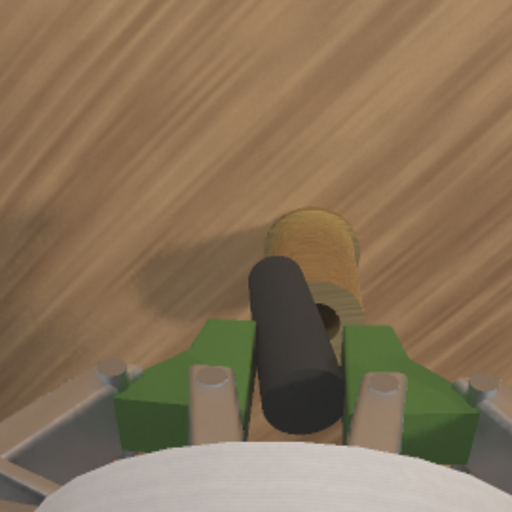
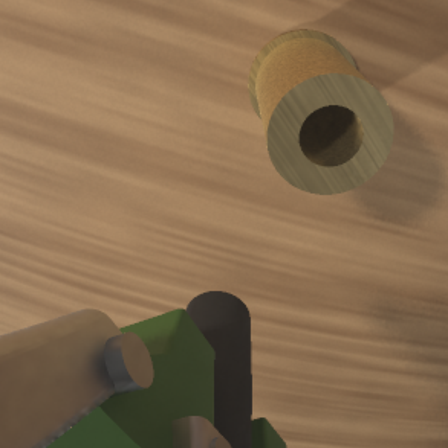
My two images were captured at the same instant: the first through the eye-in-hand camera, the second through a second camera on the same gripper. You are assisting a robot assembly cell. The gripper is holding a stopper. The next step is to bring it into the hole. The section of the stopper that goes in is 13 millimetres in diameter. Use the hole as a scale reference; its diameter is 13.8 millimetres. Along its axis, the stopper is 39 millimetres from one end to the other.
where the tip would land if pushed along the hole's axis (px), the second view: (218, 232)
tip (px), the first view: (275, 279)
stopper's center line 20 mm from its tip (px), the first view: (289, 334)
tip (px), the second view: (217, 318)
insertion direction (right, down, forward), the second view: [0.00, -0.27, 0.96]
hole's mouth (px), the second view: (331, 136)

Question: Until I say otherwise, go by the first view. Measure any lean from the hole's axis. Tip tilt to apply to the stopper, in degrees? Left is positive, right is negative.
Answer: -8°

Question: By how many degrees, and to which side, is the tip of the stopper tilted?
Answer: 8° to the left
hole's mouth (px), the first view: (314, 324)
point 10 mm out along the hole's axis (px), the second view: (341, 155)

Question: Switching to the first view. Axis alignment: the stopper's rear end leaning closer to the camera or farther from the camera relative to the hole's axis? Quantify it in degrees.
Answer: 0 deg
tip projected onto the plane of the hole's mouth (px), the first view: (279, 219)

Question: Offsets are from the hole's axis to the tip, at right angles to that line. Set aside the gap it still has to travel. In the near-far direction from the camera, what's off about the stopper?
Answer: It's too near the camera.
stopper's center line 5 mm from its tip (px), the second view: (214, 334)
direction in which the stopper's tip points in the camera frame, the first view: [-0.15, -0.32, 0.93]
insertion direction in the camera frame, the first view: [-0.01, -0.33, 0.94]
